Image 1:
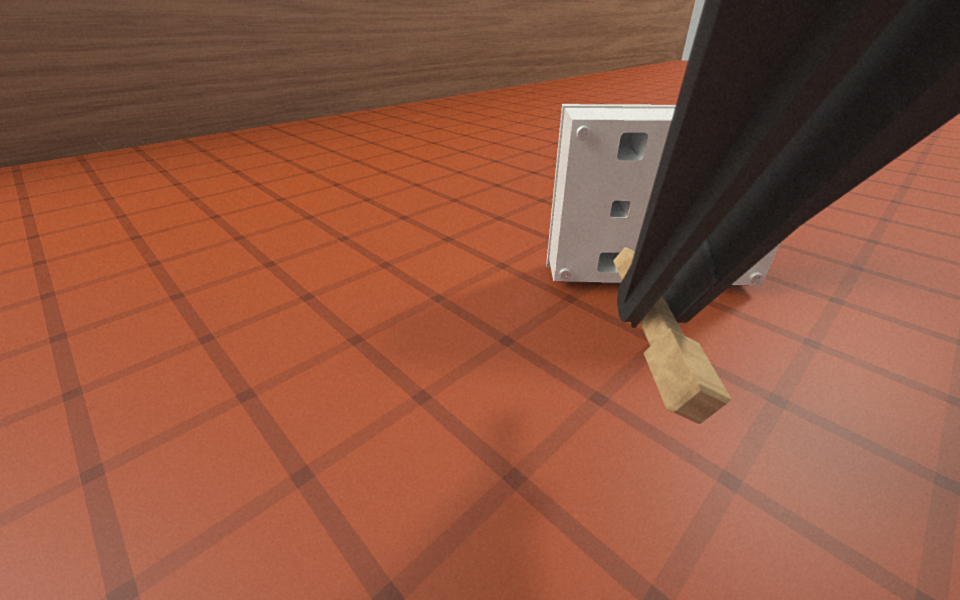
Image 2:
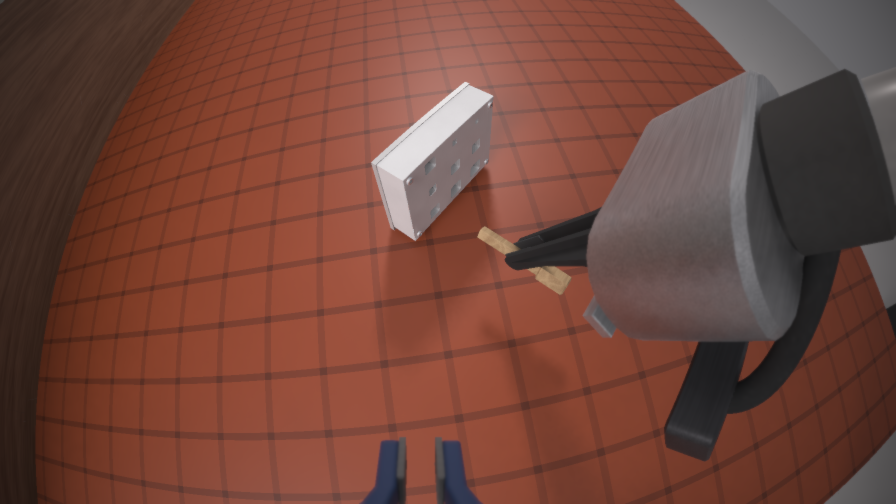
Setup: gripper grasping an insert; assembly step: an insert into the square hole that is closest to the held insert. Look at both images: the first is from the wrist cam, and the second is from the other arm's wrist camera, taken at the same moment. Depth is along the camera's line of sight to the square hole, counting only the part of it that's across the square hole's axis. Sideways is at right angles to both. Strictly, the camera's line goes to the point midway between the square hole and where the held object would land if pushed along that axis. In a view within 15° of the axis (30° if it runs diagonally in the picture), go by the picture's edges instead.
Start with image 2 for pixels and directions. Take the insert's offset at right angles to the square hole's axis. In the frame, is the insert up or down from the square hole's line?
It's down from the line in the frame.
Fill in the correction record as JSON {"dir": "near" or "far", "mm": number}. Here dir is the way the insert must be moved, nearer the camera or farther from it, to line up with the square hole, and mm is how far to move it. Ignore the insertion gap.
{"dir": "far", "mm": 6.1}
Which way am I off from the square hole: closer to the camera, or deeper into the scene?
Closer to the camera.
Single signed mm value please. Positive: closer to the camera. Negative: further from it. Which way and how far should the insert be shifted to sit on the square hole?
-6.1
